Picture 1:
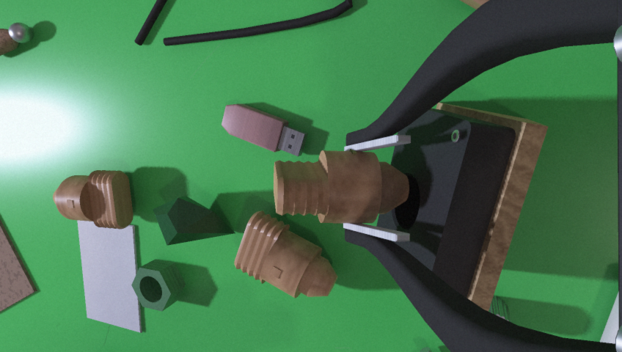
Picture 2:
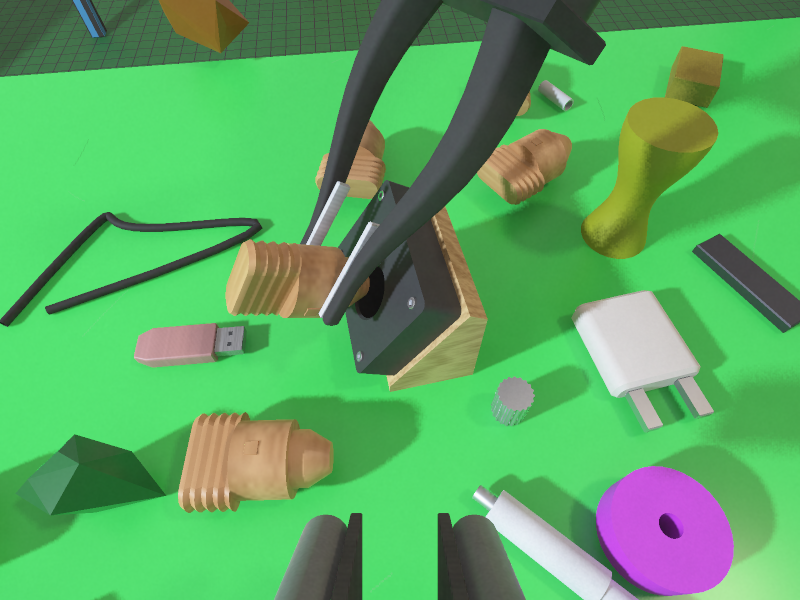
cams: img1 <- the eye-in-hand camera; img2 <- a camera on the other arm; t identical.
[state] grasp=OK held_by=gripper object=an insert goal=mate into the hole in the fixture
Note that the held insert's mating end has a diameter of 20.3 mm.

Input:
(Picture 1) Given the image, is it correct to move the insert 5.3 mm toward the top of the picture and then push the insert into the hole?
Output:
Not yet. That move goes the wrong way. Tilt the insert's back end 4.8° toward the top of the picture and 6.3° nearer to the camera, pivoting on its tip. Move the insert 5.3 mm toward the bottom of the picture. Then push it straight in.

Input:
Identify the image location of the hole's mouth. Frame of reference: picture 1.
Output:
(404, 201)

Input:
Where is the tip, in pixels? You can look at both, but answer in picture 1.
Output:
(404, 188)

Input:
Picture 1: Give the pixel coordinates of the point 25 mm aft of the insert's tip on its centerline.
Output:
(341, 186)

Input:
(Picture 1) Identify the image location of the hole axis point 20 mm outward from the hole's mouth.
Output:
(356, 197)

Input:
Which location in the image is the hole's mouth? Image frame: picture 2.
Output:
(368, 291)

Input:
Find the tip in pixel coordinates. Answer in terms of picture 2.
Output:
(363, 283)

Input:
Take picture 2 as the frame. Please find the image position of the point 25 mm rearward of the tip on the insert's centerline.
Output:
(304, 281)

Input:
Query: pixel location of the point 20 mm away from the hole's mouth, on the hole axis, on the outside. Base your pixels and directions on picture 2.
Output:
(323, 283)

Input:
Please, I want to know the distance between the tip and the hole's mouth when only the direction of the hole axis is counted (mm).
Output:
0.8 mm

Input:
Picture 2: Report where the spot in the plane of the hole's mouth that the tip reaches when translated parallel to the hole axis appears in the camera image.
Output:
(364, 283)

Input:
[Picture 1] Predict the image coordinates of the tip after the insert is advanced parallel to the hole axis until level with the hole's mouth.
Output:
(405, 188)
